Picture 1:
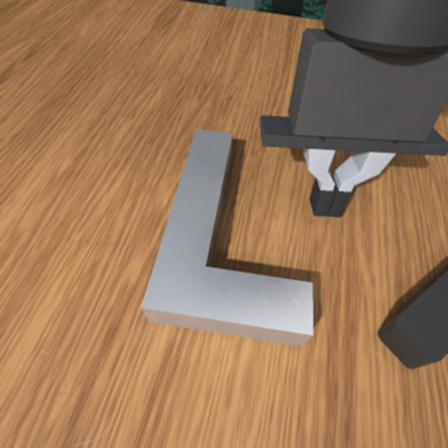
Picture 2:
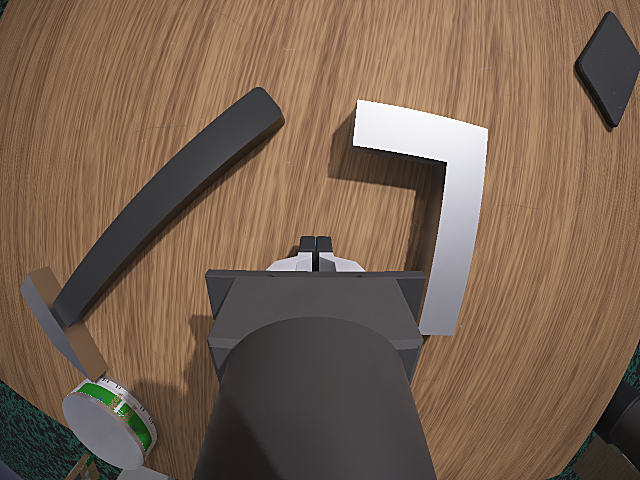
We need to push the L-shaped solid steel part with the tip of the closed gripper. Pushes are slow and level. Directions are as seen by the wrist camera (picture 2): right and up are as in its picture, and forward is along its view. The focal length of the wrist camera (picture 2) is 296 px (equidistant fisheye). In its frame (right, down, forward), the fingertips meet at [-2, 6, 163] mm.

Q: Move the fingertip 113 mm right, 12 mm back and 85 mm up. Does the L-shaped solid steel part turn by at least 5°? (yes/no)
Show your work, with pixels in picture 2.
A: The push goes from [315, 250] to [495, 113].
In picture 2, it goes mostly right.
The center of mass is at [436, 202].
The push's line passes above the center of mass.
Pushing right, above the center of mass, turns it clockwise.
Answer: yes

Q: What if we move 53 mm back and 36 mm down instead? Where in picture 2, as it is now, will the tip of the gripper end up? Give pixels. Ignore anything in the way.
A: [313, 346]
